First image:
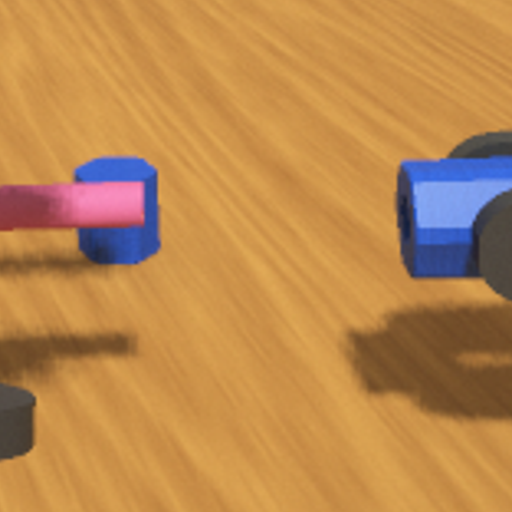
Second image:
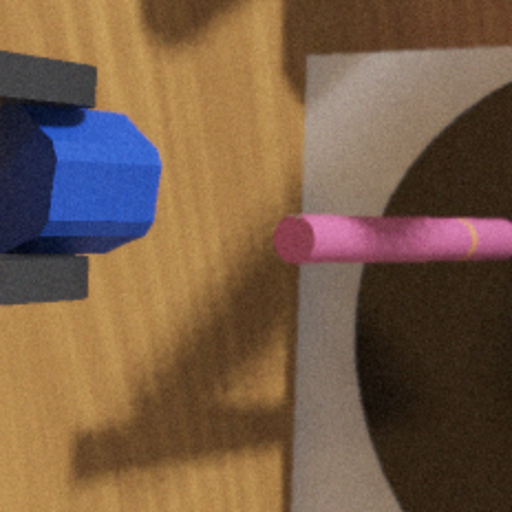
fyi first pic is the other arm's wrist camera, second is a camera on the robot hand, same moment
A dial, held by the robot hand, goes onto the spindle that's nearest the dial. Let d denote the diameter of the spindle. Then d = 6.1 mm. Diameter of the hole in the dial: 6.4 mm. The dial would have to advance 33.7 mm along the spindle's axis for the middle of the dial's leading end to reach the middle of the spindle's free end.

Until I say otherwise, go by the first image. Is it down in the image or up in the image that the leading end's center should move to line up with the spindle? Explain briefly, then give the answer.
Leading end at (405, 219), spindle at (143, 203)
Gap along the axis ≈ 33.7 mm
Pushed straight on, it lands at (143, 227)
Its miss has a component of 23.2 px down in the image
Scale that way ≈ 7.53 px/mm
Offset = 23.2 / 7.53 = 3.1 mm
So: Up
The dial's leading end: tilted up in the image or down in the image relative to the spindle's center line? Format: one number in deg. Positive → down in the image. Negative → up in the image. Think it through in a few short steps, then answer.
Leading end at (405, 219)
10 mm back along its center line: (485, 217)
If it were straight, that would be at (485, 217)
The difference has a component of 0.0 px down in the image
At about 7.88 px/mm, that's 0.0 / 7.88 = 0.0 mm
Its rear end leans asin(0.0 / 10) = 0° that way
So: 0
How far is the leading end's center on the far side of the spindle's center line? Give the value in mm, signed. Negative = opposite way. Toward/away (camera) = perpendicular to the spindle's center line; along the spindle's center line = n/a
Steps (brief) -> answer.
The first image: leading end at (405, 219), spindle at (143, 203)
The second image: leading end at (110, 182), spindle at (294, 239)
Let g be the gap along the axis, d the offset away from the first image's camera, and s the offset downward in the first image
s ≈ 3.1 mm
In the first image it looks 33.7 mm out along the axis: 1.0 g + 0.01 d = 33.7
In the second image it looks -6.0 mm across the axis (down is positive): 0.89 d - 0.45 s = -6.0
Solving: g = 33.8 mm, d = -5.2 mm
So: -5.2
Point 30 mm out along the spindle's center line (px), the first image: (369, 197)
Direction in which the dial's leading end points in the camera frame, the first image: [-0.99, 0.05, 0.14]
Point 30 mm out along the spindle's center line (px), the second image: (136, 238)
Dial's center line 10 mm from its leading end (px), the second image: (45, 180)
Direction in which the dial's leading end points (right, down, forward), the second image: [0.74, 0.06, 0.67]
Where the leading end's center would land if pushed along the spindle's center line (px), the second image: (290, 191)
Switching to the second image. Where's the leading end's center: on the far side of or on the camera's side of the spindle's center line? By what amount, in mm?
0.6 mm to the far side
